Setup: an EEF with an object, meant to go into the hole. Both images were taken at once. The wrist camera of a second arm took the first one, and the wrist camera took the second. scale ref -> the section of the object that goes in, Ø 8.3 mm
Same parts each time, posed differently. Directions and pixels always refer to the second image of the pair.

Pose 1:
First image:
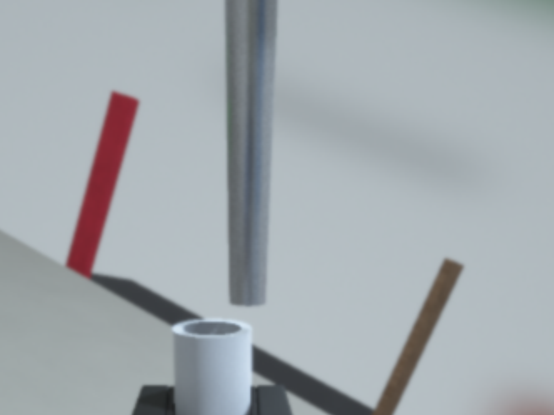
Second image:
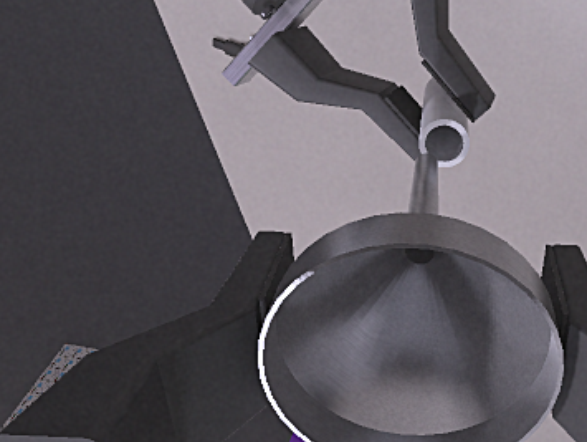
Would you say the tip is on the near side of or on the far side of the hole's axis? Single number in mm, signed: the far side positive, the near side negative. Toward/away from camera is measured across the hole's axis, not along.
4.5
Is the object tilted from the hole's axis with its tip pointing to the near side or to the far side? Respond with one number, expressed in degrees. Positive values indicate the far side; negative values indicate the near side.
0
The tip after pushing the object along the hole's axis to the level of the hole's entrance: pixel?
(427, 157)
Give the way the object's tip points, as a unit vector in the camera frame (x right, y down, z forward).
[0.02, -0.55, 0.83]

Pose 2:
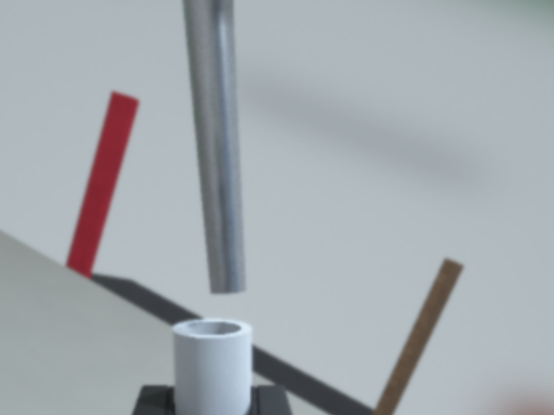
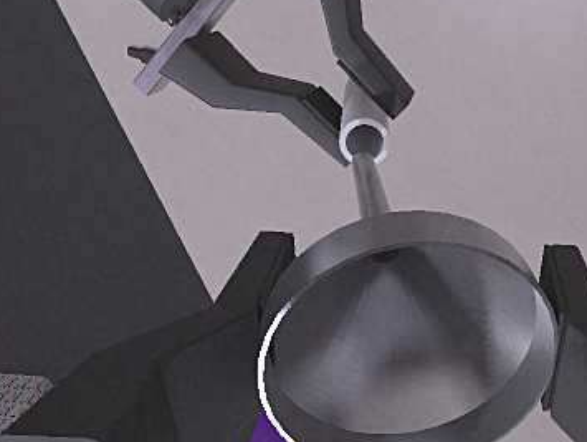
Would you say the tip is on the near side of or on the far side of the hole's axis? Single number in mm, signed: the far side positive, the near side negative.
3.7
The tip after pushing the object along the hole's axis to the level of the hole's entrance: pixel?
(363, 154)
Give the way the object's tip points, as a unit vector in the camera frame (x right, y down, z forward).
[-0.19, -0.55, 0.81]

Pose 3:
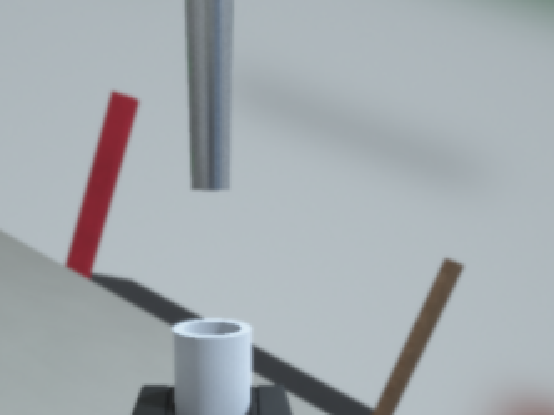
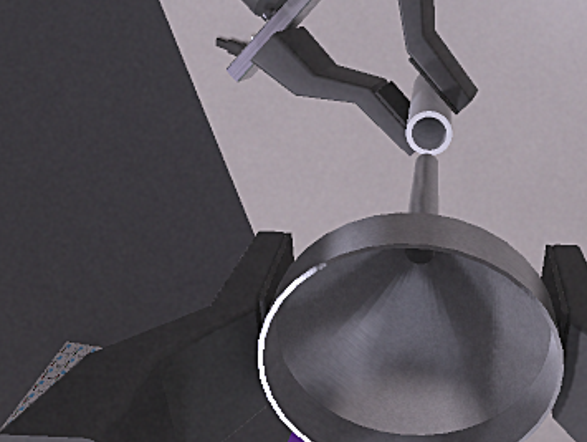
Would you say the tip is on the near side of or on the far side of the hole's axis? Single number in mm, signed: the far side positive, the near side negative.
0.0
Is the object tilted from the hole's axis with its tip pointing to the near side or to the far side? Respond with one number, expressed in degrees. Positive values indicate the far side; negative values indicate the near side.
0
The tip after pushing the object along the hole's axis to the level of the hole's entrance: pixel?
(429, 133)
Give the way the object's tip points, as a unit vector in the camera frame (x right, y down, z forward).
[0.02, -0.55, 0.83]
